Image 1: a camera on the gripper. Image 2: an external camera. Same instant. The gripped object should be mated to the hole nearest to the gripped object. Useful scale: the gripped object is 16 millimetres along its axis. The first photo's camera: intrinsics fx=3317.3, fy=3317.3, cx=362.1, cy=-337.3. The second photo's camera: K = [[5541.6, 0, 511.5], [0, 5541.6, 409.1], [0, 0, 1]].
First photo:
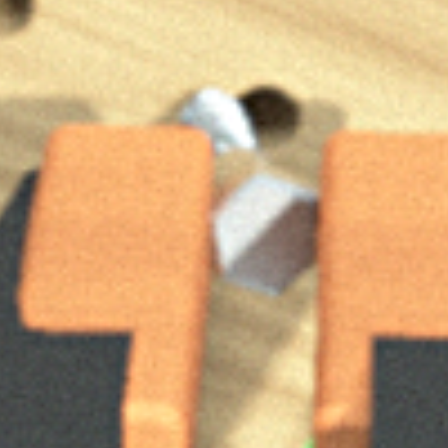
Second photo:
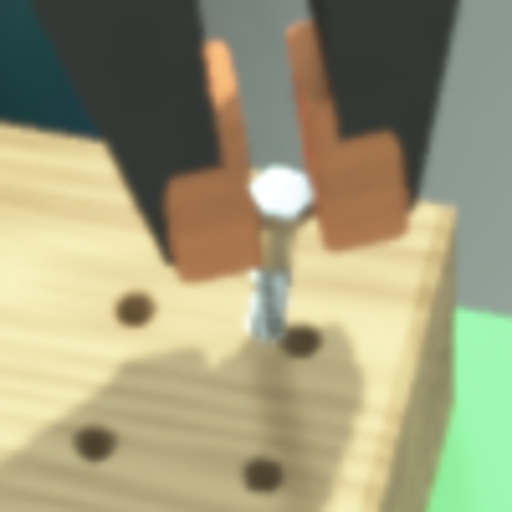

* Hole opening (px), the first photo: (264, 121)
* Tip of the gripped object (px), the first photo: (211, 121)
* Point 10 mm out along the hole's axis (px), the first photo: (271, 214)
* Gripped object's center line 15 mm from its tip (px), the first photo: (263, 227)
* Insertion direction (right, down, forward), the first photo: [-0.06, -0.28, 0.96]
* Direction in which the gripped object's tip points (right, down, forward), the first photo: [-0.19, -0.16, 0.97]
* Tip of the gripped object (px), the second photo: (266, 328)
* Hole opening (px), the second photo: (299, 339)
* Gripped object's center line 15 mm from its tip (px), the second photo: (281, 203)
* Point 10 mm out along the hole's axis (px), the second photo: (297, 271)
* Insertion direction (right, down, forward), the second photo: [-0.01, 0.52, 0.85]
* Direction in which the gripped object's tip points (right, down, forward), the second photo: [-0.11, 0.64, 0.76]
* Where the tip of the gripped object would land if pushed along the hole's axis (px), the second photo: (267, 338)
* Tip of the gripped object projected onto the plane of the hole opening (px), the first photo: (210, 108)
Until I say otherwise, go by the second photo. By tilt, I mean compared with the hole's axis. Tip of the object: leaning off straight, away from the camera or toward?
Toward
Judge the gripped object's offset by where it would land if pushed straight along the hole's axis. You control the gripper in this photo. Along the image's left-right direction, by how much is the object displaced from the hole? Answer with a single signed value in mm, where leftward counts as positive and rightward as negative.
+2.6 mm
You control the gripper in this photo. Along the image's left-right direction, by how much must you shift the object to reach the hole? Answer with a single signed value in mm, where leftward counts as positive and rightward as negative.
-2.6 mm
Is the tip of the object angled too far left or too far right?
Too far left
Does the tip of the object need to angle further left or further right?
Further right
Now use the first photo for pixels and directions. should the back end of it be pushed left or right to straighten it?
left
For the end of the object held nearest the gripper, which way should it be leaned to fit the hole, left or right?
left
